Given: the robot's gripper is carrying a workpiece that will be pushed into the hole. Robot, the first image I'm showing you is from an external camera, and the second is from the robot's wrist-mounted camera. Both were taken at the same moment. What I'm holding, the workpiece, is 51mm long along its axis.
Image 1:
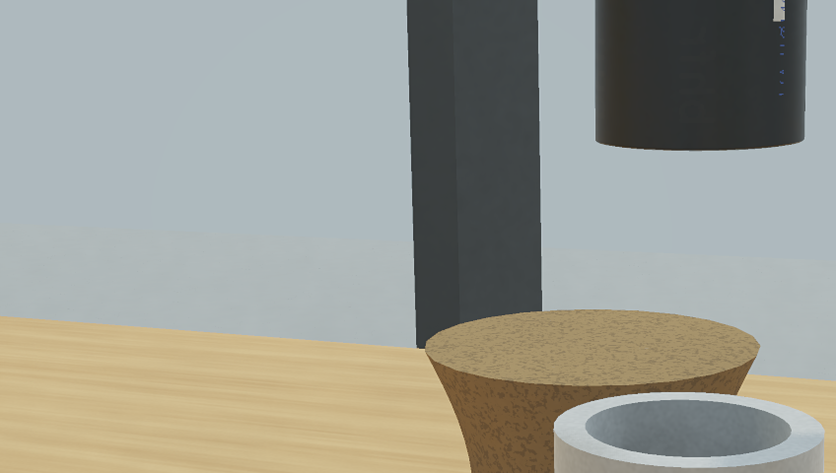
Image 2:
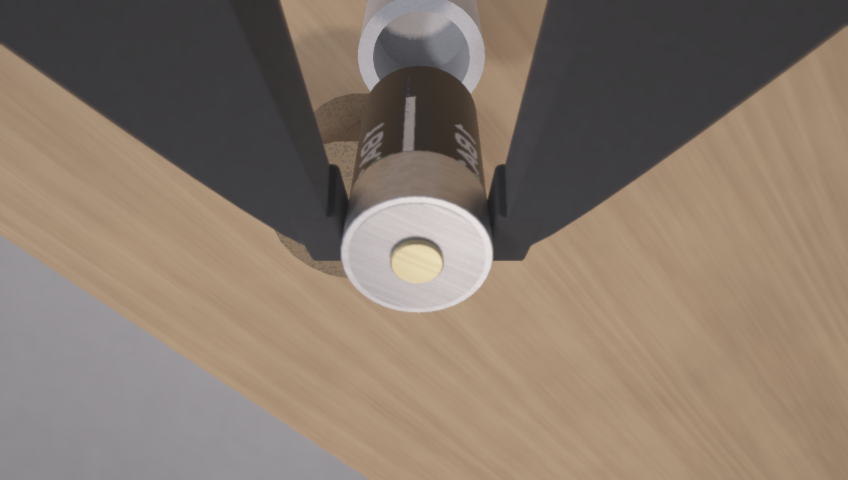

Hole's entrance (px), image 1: [687, 426]
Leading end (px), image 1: [698, 141]
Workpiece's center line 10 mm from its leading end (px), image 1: [699, 62]
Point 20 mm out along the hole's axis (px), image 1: [687, 277]
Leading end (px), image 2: [420, 118]
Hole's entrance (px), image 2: [421, 59]
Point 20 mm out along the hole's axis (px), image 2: [421, 91]
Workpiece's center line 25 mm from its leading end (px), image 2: [418, 178]
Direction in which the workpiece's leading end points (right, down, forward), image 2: [0.01, -0.62, 0.78]
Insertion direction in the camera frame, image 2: [0.00, -0.63, 0.78]
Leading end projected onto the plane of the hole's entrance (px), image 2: [420, 52]
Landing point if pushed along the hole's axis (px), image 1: [697, 430]

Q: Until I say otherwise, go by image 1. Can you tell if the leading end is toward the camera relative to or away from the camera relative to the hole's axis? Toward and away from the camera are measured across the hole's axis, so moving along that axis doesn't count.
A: Toward

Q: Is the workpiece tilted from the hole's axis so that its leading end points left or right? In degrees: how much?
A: 0 degrees

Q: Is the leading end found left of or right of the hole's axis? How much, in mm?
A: 1.4 mm right

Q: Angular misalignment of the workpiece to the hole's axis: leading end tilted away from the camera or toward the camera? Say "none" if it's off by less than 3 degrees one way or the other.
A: none
